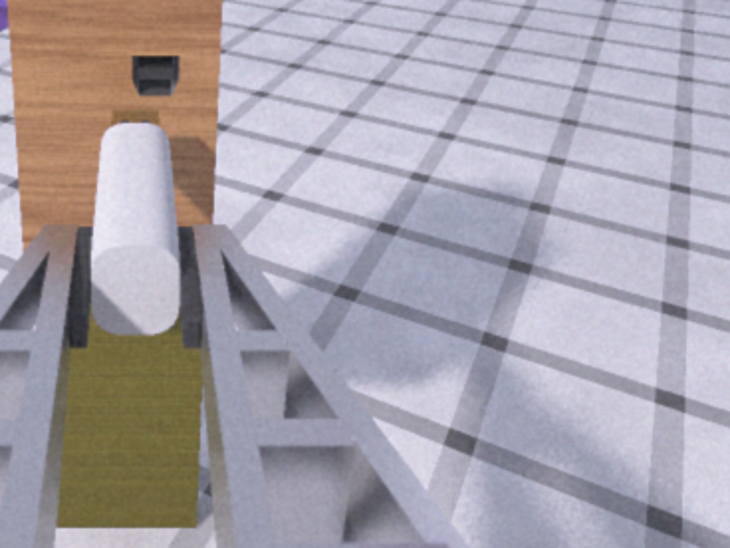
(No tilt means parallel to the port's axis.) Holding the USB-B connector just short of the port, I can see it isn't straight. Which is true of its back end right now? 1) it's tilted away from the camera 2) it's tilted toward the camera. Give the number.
2

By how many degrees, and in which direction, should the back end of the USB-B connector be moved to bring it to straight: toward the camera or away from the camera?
2°, away from the camera

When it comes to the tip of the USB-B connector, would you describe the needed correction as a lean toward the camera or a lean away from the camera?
Toward

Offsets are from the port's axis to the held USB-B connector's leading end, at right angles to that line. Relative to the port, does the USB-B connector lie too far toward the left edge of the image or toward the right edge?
It lies too far toward the left edge.

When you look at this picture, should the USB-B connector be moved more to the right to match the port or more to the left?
right

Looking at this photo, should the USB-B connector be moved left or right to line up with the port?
It should be moved right.

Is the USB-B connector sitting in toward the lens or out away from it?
out

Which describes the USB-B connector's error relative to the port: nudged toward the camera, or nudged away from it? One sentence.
It's nudged away from the camera.
